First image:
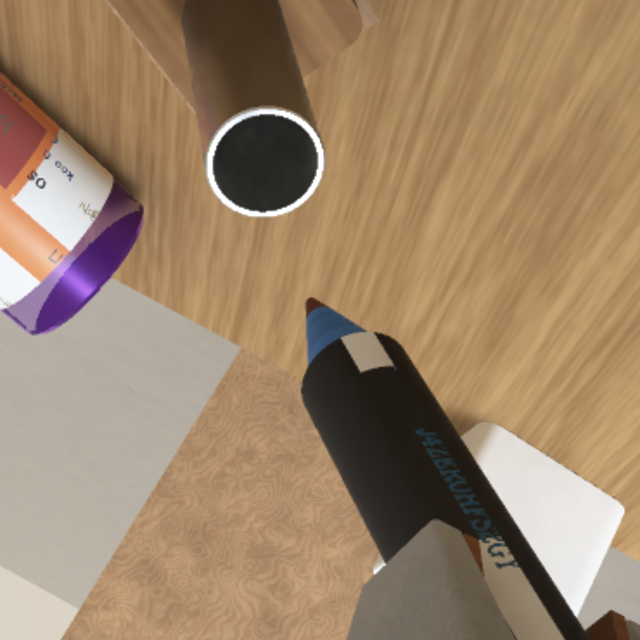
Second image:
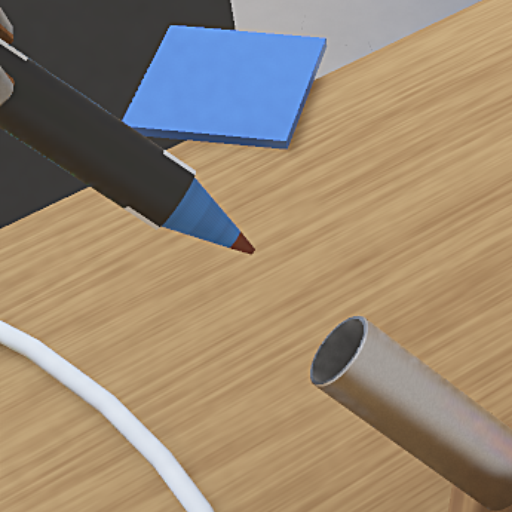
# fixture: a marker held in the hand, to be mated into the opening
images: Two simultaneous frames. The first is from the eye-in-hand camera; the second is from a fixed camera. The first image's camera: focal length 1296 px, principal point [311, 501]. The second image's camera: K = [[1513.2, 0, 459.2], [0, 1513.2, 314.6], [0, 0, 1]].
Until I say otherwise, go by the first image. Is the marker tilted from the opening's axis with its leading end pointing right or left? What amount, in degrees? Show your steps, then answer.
Leading end at [310, 301]
50 mm back along its center line: [419, 491]
If it were straight, that would be at [360, 505]
The difference has a component of 60.9 px right
At about 7.35 px/mm, that's 60.9 / 7.35 = 8.3 mm
Its rear end leans asin(8.3 / 50) = 10° that way, so its leading end points left
So: left, 10 degrees
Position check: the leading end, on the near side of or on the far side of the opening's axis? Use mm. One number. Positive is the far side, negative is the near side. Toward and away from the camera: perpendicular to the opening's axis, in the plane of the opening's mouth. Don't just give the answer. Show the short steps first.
The first image: leading end at [310, 301], opening at [265, 164]
The second image: leading end at [253, 251], opening at [337, 350]
Let g be the gap along the axis, d the offset away from the first image's camera, and s the offset to the right in the first image
s ≈ 2.0 mm
In the first image it looks 22.9 mm out along the axis: 0.47 g + 0.88 d - 0.01 s = 22.9
In the second image it looks 31.4 mm out along the axis: 0.9 g + 0.17 d + 0.39 s = 31.4
Solving: g = 32.4 mm, d = 8.8 mm
So: 8.8
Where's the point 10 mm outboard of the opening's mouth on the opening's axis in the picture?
[272, 192]
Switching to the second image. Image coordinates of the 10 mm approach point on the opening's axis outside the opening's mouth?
[308, 328]
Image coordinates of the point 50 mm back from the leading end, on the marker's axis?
[80, 136]
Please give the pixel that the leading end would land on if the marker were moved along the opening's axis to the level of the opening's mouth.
[347, 322]
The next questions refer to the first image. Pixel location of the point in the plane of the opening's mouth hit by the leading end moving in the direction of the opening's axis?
[286, 204]
